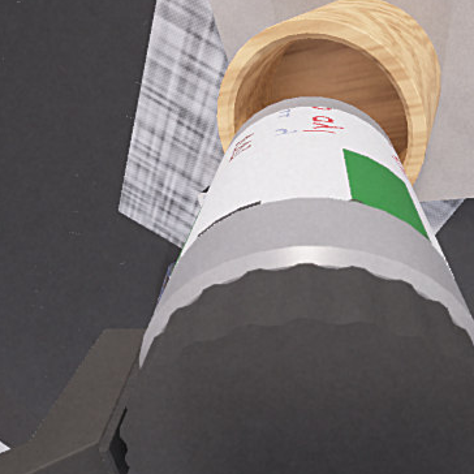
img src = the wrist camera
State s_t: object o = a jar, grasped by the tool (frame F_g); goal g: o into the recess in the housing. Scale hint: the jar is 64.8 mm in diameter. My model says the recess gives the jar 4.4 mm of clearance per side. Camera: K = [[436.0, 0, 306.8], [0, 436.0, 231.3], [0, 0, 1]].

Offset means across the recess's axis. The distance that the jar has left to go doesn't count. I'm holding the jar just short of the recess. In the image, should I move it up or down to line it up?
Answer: up
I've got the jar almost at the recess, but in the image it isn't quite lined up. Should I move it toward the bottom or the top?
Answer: top
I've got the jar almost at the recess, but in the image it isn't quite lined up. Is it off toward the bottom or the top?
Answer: bottom
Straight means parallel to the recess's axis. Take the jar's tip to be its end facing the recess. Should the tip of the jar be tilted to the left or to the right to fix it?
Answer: The tip should be tilted to the right.
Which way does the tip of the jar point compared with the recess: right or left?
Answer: Left
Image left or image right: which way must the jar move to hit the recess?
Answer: Image left
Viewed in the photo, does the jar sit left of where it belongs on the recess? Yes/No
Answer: No
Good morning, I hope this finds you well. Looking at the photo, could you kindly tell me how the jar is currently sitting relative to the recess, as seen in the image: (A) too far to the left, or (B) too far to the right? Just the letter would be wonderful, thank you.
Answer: B
